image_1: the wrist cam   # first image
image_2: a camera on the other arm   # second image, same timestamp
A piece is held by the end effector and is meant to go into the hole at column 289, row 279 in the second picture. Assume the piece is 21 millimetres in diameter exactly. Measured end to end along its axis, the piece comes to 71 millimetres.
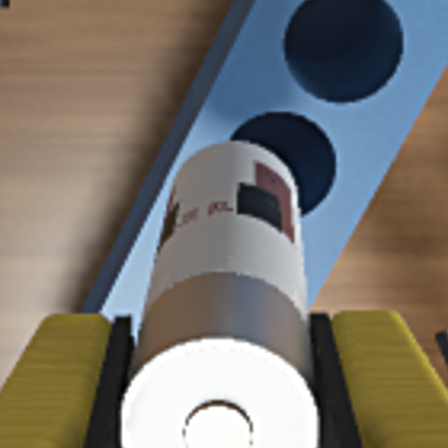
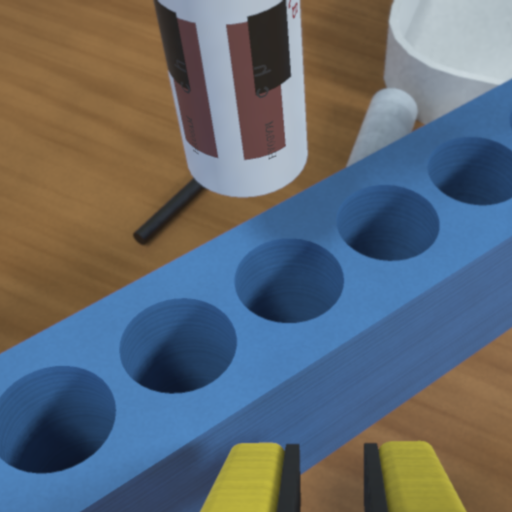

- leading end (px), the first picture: (233, 201)
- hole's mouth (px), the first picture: (278, 167)
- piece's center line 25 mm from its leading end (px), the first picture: (229, 261)
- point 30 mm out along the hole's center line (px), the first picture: (288, 222)
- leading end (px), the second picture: (247, 155)
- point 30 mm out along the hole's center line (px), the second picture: (286, 165)
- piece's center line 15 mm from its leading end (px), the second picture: (238, 84)
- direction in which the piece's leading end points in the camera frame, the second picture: [0.01, 0.57, 0.82]
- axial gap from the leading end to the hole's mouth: 2.65 cm
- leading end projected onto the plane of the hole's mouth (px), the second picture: (255, 255)
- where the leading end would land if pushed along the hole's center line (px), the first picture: (231, 155)
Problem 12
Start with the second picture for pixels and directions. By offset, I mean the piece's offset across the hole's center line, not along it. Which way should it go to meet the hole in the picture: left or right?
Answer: Right
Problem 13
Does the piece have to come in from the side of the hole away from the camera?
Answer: Yes
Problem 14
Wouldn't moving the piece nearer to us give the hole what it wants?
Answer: Yes
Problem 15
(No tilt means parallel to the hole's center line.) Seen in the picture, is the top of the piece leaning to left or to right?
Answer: left
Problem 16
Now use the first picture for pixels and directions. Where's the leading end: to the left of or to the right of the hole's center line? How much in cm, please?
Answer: left, 0.86 cm
